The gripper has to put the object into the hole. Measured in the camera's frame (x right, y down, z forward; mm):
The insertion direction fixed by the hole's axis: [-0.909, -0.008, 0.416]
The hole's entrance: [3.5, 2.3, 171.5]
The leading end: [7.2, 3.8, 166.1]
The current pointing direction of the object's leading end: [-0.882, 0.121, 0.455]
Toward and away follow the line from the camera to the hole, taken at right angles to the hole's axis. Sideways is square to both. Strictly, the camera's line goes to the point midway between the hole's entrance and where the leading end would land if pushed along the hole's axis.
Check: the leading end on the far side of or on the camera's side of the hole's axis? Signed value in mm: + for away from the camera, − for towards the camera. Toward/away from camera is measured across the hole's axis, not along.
-3.3
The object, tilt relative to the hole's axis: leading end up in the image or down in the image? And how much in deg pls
Down, 7 degrees
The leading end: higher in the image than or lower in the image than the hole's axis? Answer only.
Lower
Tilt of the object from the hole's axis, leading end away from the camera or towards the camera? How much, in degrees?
Away, 3 degrees
